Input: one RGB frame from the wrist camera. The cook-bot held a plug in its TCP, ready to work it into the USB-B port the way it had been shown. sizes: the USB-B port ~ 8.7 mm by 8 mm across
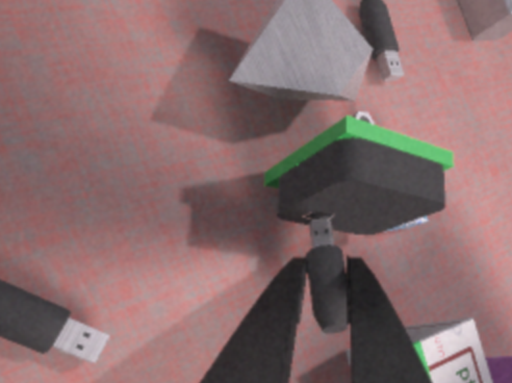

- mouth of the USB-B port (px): (320, 215)
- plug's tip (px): (319, 223)
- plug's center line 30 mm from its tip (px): (330, 301)
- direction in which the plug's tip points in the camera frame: [-0.14, -0.88, 0.46]
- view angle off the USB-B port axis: 72.2°
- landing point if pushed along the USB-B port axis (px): (319, 217)
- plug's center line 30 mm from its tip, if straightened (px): (318, 306)

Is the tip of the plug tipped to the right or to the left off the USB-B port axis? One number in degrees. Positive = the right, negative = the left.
-7.7

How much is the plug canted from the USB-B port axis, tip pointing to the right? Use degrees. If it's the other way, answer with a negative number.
-7.7

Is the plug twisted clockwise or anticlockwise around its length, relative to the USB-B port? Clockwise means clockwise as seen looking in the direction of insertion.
anticlockwise

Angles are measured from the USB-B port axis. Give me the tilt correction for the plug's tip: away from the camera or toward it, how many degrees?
Toward the camera, 12.3°

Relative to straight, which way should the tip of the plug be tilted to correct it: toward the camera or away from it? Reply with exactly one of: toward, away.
toward

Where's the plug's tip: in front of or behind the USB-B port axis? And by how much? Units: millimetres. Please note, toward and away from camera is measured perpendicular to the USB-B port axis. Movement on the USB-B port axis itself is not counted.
Hard to tell from this view: somewhere between 5.0 mm in front and 5.0 mm behind. I'd look again from closer, or from another side.

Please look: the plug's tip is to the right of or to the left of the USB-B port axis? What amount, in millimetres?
left, 0.1 mm
